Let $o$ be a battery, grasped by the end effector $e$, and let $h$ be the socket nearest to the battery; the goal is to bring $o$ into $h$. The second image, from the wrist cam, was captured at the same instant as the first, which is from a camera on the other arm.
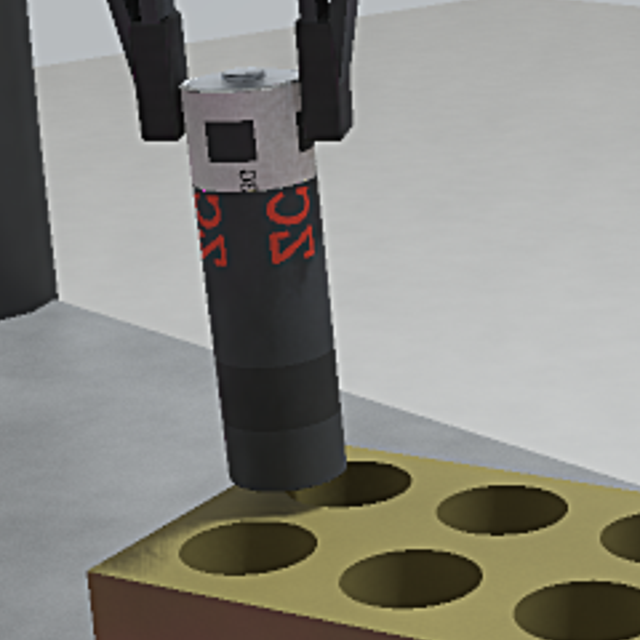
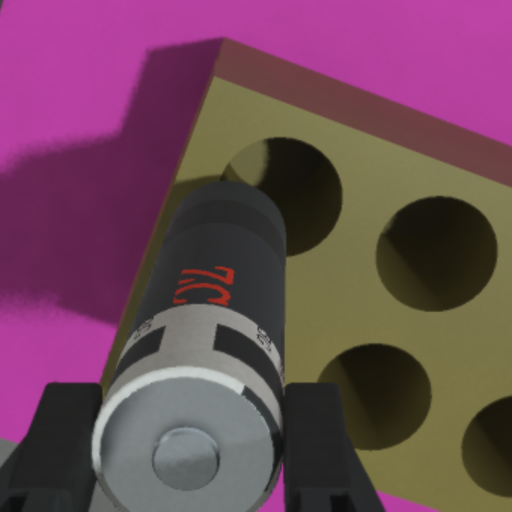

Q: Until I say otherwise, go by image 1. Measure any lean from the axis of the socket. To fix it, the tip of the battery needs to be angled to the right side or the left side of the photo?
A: It needs to be angled to the left side.

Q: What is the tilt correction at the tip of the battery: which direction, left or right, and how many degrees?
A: Left, 2°

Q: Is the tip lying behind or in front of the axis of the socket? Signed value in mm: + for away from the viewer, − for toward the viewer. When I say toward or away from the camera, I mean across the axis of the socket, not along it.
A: -3.3

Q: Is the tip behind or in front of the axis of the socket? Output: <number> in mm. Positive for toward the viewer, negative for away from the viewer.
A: 3.3
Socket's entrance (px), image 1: (348, 483)
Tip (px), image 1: (288, 471)
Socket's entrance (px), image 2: (280, 198)
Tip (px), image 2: (227, 235)
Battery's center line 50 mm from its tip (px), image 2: (203, 368)
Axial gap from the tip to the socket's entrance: 4.4 mm
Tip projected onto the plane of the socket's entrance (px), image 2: (228, 227)
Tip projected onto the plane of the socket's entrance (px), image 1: (290, 494)

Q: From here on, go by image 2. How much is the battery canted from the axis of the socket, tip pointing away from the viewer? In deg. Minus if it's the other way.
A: -1

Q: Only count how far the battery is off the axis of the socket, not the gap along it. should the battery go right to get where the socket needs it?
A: yes

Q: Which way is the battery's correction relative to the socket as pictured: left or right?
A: Right
